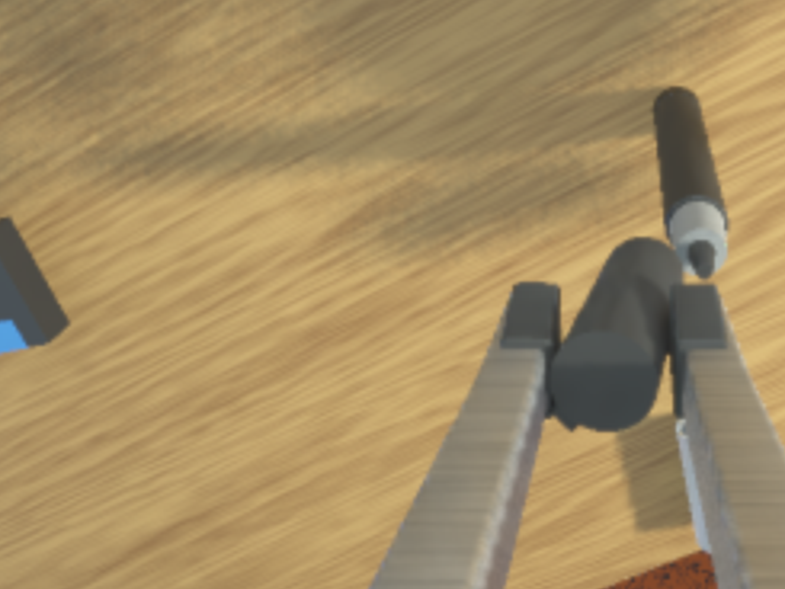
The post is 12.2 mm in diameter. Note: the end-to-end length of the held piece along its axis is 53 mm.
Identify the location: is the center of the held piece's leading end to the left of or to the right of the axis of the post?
Left
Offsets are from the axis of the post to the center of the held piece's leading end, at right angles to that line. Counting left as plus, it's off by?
12.1 mm
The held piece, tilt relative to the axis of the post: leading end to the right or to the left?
Right
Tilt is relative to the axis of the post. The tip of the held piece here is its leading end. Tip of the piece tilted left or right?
Right
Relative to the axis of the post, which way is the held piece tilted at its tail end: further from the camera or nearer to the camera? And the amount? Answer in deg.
Nearer, 10 degrees
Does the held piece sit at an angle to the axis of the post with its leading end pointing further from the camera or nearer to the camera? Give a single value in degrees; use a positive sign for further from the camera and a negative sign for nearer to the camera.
10
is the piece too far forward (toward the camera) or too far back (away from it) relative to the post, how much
too far forward, 2.8 mm
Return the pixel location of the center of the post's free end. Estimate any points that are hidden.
(704, 271)
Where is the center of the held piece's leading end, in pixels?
(644, 275)
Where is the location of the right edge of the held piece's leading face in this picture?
(684, 272)
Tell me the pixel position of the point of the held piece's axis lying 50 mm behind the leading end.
(607, 373)
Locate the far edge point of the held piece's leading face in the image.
(647, 313)
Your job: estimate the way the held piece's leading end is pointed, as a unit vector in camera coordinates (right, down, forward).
[0.12, -0.35, 0.93]
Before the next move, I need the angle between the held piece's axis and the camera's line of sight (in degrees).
18 degrees
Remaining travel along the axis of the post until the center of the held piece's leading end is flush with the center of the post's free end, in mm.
4.4 mm
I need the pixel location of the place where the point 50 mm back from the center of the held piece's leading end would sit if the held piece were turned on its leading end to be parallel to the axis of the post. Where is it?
(650, 420)
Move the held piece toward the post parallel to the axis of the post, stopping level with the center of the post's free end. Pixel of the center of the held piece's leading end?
(643, 266)
